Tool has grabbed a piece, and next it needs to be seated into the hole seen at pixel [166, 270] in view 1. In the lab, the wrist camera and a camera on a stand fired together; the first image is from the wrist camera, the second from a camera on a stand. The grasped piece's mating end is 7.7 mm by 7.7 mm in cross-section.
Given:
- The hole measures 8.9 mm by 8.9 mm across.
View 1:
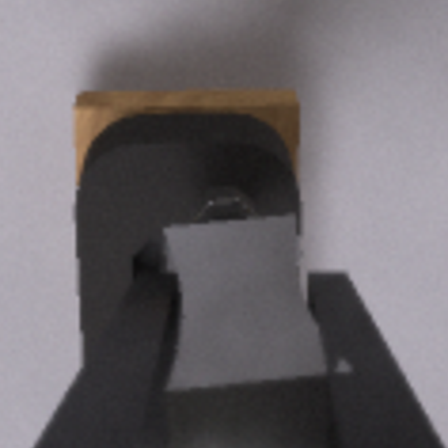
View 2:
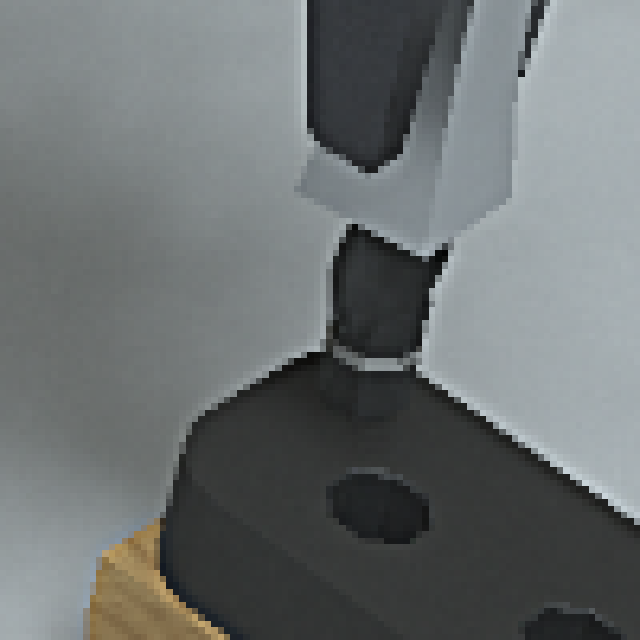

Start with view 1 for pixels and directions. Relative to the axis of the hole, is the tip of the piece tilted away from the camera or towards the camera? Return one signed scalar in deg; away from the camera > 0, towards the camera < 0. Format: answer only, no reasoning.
5
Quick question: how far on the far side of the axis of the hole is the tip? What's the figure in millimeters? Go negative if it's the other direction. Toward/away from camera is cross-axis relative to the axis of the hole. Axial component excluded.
-8.7
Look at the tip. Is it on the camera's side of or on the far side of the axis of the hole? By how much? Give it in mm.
8.7 mm to the camera's side
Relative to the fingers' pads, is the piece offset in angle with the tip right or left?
Left
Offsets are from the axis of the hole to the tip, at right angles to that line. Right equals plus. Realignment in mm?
-7.5 mm
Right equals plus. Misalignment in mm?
7.5 mm
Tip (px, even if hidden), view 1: (223, 215)
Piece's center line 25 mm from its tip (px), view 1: (237, 293)
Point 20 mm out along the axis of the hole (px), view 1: (164, 348)
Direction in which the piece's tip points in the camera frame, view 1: [-0.08, -0.23, 0.97]
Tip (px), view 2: (361, 396)
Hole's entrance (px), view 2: (379, 506)
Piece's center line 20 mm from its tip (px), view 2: (402, 206)
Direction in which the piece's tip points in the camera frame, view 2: [-0.17, 0.81, 0.56]
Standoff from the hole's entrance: 2.7 mm
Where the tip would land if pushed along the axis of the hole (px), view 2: (355, 419)
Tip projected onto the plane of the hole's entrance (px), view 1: (222, 207)
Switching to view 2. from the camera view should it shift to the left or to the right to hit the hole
to the right
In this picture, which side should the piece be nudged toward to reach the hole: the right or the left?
It should be nudged toward the right.
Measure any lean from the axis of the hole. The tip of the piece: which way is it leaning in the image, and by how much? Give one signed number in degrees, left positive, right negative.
-4°
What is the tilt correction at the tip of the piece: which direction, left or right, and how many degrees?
Left, 4°
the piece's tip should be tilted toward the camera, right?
no
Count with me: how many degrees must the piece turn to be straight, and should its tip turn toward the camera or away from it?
3 degrees, away from the camera.
